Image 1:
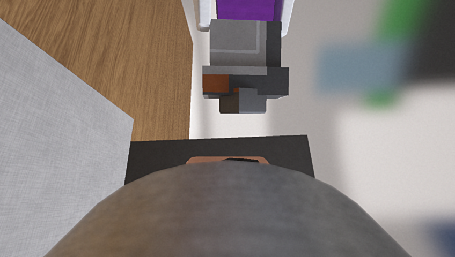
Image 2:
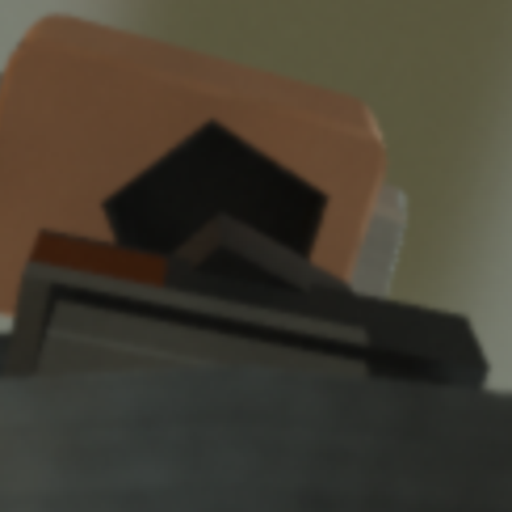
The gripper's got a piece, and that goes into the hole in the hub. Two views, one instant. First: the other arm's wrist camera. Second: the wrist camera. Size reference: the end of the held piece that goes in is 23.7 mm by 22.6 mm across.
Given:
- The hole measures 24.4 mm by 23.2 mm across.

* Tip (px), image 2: (234, 328)
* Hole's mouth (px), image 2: (216, 235)
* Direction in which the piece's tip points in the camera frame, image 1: [0.00, 1.00, 0.06]
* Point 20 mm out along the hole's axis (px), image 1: (238, 125)
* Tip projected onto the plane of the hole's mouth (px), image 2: (234, 240)
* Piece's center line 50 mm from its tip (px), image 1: (243, 13)

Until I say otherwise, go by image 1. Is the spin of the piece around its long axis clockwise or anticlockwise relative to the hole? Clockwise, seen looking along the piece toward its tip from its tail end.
Anticlockwise
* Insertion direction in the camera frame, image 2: [0.03, -0.28, 0.96]
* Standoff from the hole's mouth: 26.4 mm
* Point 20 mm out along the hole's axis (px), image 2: (213, 298)
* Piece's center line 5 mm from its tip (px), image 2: (234, 346)
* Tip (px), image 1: (243, 113)
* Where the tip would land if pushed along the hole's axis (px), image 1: (242, 163)

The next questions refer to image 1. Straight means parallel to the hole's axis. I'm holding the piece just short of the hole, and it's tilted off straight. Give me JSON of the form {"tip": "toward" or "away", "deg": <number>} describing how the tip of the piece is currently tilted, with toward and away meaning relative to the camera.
{"tip": "toward", "deg": 1.6}

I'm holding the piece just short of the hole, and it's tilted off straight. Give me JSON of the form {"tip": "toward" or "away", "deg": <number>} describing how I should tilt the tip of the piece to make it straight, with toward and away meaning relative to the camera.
{"tip": "away", "deg": 1.6}
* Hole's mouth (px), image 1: (238, 163)
